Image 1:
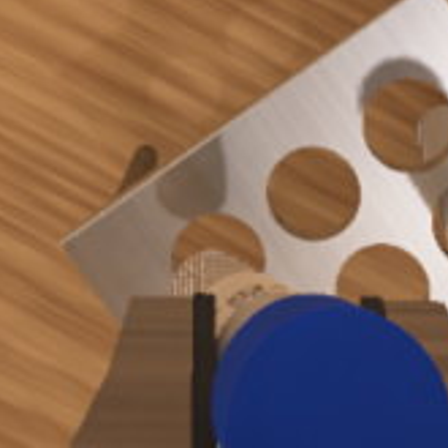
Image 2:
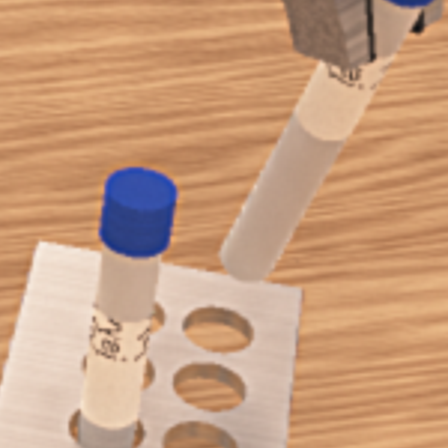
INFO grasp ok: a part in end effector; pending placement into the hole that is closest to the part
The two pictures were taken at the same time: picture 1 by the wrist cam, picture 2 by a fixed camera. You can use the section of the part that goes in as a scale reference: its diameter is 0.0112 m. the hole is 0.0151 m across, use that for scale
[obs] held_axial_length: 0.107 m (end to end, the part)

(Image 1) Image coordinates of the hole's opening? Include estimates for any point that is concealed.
[218, 260]

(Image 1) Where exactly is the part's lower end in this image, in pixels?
[210, 292]

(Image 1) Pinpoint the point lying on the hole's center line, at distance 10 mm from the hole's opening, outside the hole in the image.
[213, 287]

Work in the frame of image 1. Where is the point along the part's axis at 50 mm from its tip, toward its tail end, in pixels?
[244, 329]

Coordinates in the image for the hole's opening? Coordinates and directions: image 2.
[218, 329]

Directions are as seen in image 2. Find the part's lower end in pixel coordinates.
[245, 261]

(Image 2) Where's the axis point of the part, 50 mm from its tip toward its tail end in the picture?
[321, 124]

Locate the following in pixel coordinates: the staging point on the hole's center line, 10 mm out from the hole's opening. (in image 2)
[224, 292]

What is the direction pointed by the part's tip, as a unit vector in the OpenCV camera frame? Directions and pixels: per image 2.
[-0.17, 0.61, 0.78]

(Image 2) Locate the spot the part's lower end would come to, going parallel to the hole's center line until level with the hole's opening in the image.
[231, 340]

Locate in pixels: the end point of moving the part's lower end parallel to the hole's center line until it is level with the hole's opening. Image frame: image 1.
[220, 235]

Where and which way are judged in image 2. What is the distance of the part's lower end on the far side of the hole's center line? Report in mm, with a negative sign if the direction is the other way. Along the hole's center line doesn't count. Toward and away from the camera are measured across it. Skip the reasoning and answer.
-2.6

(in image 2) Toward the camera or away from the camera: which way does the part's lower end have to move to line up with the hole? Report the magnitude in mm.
Away, 2.6 mm

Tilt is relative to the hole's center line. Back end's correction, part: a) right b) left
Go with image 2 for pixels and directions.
b

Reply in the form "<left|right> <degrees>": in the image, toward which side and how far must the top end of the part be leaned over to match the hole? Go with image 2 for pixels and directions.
left 11

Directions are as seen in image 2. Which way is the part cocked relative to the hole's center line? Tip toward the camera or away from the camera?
Away

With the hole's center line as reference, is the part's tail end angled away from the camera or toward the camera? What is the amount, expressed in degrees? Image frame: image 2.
Toward, 18 degrees
